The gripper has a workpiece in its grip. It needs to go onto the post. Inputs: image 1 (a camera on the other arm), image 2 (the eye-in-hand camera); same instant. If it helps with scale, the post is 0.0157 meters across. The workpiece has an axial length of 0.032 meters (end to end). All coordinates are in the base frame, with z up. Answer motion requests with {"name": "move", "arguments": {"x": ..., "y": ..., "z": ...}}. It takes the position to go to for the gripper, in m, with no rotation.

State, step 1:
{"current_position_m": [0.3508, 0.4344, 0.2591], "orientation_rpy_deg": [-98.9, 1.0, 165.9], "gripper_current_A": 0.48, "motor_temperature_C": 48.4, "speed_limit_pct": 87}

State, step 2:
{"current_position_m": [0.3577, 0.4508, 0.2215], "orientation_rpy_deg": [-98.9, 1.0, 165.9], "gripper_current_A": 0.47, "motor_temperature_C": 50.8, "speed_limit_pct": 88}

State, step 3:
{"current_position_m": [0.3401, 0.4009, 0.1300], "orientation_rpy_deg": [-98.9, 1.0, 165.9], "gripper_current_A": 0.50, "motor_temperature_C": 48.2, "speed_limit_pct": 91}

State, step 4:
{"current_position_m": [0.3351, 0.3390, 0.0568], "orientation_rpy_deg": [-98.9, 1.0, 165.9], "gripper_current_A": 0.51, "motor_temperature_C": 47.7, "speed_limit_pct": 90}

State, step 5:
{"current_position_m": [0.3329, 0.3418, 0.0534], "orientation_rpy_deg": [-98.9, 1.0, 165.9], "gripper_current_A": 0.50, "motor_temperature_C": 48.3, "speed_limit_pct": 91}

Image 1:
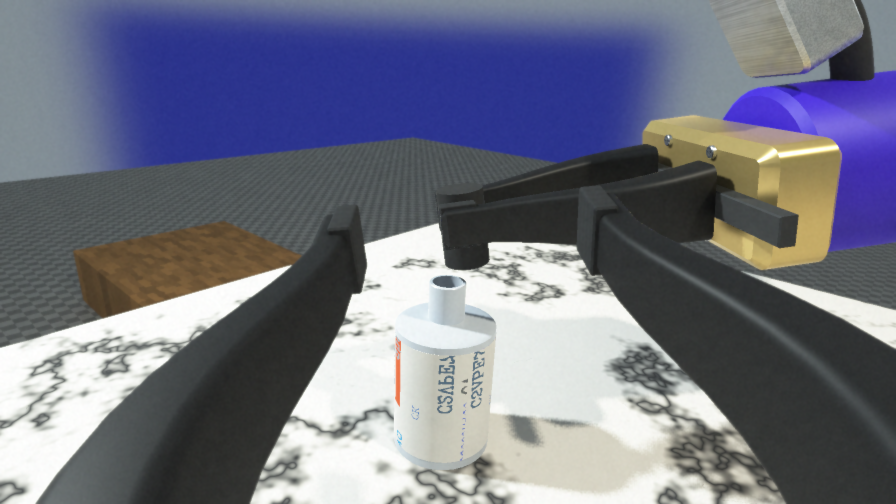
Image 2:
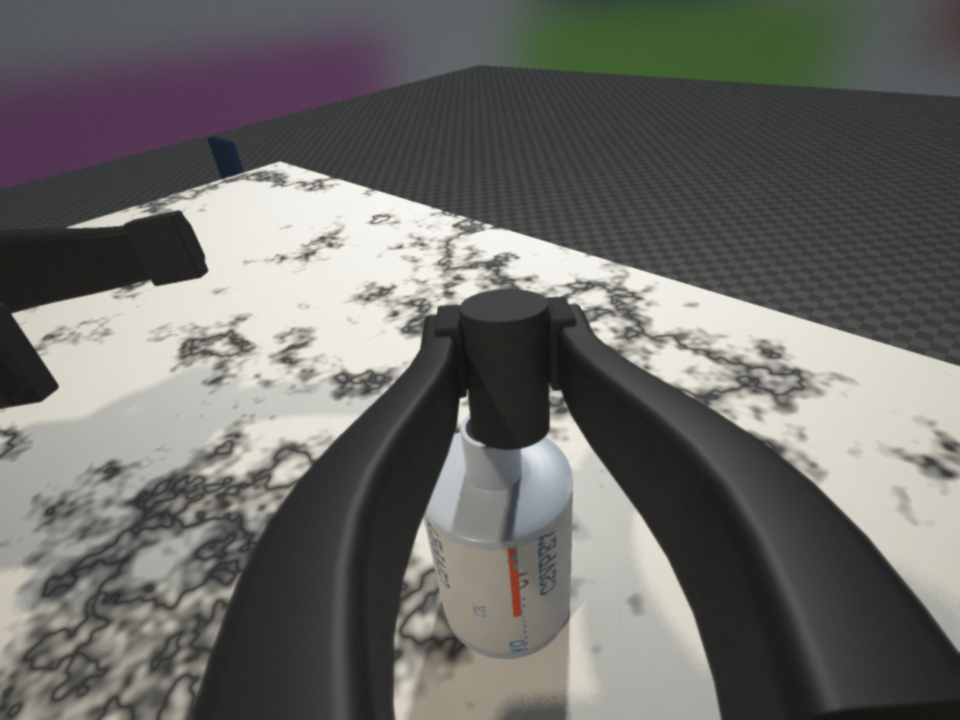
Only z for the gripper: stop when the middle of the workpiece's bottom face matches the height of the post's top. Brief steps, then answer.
Now at [0.3329, 0.3418, 0.0534]
Move by [0.0000, 0.0000, -0.0069]
x: 0.3329 + 0.0000 = 0.3329
y: 0.3418 + 0.0000 = 0.3418
z: 0.0534 - 0.0069 = 0.0465
Answer: {"name": "move", "arguments": {"x": 0.3329, "y": 0.3418, "z": 0.0465}}
